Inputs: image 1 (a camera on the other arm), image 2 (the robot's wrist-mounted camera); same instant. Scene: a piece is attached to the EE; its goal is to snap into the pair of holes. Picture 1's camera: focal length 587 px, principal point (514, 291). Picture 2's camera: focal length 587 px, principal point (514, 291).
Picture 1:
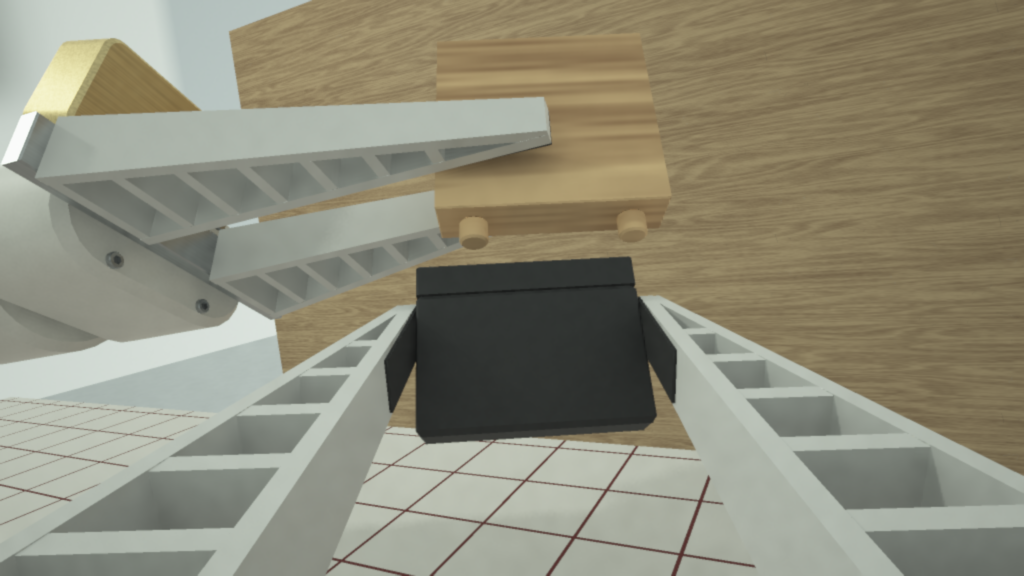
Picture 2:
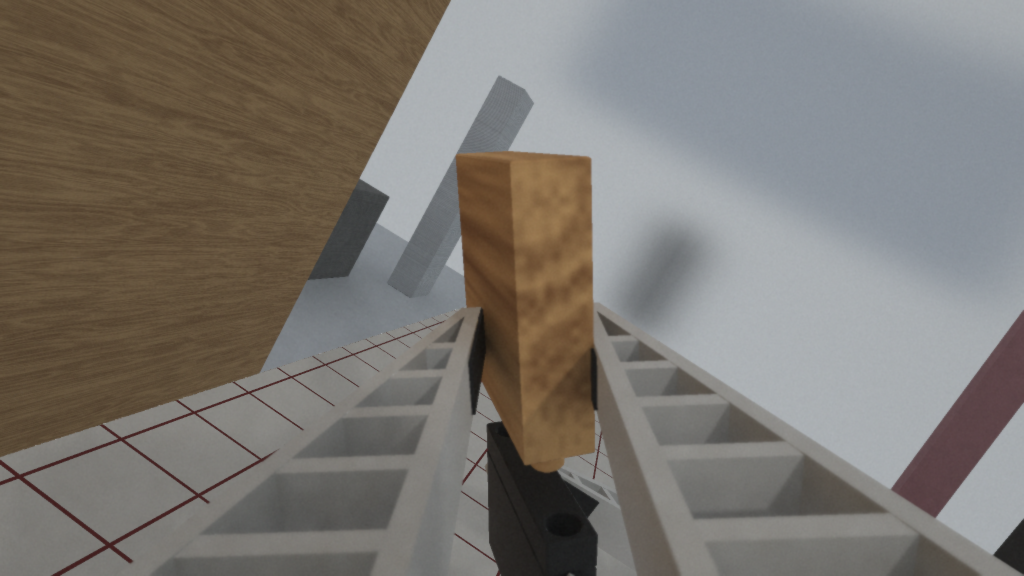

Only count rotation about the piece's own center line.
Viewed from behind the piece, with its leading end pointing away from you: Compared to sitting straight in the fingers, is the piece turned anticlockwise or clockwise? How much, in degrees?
15° anticlockwise
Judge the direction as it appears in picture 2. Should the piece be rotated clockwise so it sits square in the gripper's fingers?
Yes
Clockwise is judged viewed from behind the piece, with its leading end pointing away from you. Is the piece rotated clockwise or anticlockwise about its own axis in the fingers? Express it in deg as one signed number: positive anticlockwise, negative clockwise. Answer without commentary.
+15
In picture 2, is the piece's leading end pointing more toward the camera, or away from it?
Away
